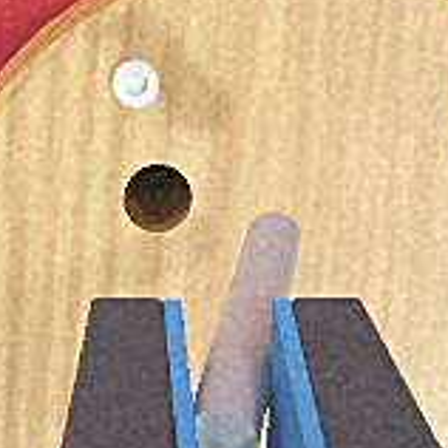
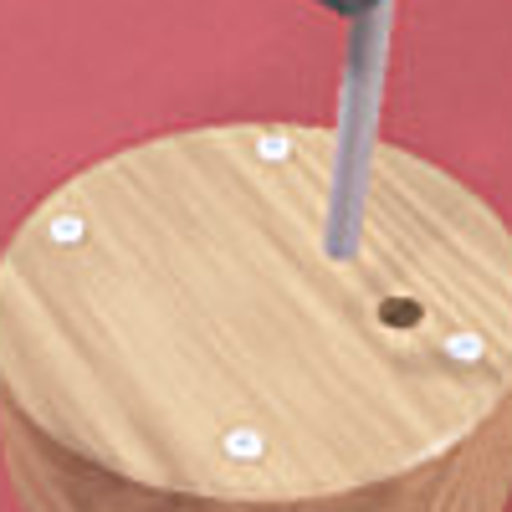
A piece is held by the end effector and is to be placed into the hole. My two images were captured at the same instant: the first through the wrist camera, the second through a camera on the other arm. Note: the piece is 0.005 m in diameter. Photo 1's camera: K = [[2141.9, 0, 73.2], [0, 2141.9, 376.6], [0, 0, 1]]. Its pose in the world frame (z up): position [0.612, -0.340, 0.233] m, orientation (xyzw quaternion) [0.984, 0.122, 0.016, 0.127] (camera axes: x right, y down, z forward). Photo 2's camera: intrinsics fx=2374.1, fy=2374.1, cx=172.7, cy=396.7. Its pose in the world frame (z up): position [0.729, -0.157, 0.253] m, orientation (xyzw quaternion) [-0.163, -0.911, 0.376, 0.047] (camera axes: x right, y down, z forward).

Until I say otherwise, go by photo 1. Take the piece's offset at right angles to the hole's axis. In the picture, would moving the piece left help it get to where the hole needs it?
Yes

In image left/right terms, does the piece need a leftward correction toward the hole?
Yes

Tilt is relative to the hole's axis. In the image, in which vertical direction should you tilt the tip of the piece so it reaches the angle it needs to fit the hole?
Down

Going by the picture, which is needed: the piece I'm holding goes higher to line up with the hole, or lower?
higher

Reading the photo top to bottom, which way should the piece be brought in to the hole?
Toward the top

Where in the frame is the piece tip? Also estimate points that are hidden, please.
(273, 238)

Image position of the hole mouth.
(157, 198)

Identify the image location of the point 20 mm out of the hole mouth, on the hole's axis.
(166, 237)

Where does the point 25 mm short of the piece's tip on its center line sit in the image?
(254, 311)

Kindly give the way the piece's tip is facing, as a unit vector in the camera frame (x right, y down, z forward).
[0.15, -0.29, 0.94]

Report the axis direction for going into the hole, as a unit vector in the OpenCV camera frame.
[0.00, -0.25, 0.97]

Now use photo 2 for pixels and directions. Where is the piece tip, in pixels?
(340, 250)

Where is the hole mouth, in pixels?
(400, 312)

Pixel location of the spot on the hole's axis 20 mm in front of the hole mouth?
(405, 202)

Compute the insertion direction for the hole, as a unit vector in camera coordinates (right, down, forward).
[0.04, 0.70, 0.71]

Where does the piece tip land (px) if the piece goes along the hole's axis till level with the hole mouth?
(338, 338)

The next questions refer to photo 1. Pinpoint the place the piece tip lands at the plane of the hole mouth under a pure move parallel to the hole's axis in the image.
(258, 206)
